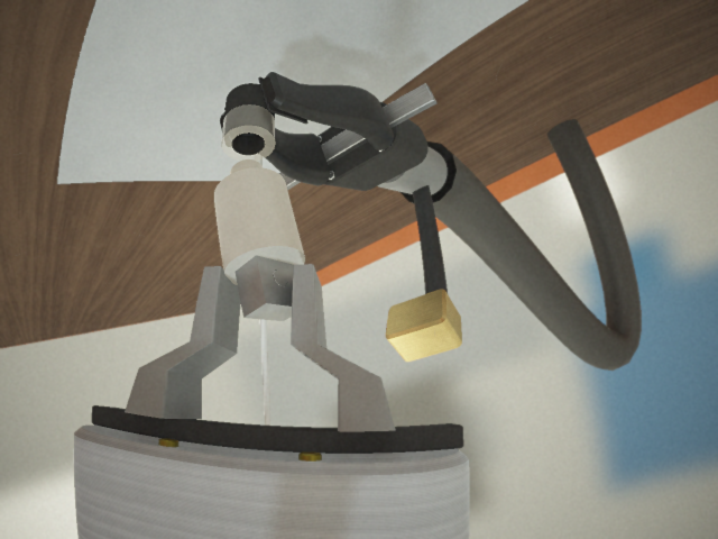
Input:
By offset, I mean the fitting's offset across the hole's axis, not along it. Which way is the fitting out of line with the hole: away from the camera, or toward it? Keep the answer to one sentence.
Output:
It is out of line toward the camera.
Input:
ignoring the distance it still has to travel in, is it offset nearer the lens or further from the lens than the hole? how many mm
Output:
nearer the lens, 1.5 mm
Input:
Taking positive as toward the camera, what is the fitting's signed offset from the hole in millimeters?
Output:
+1.5 mm
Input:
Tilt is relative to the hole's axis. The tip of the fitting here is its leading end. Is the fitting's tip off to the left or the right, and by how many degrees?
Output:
The left, 8.0°
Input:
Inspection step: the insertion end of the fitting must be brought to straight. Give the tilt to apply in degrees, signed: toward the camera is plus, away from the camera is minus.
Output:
3.4°
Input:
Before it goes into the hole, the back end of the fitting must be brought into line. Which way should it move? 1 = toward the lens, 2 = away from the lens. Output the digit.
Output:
2
